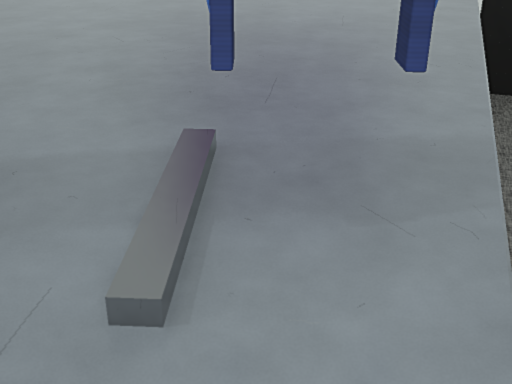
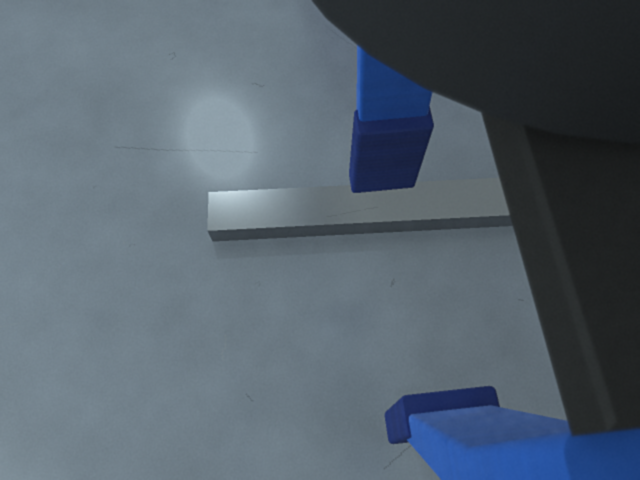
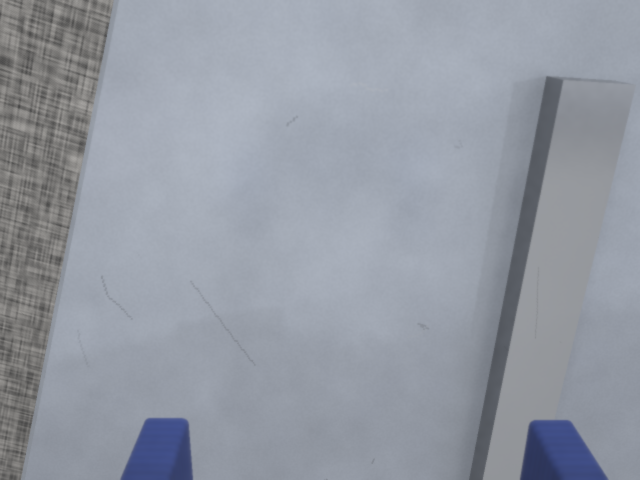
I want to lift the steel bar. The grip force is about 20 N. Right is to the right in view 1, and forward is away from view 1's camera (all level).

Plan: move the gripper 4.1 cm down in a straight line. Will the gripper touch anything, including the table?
No
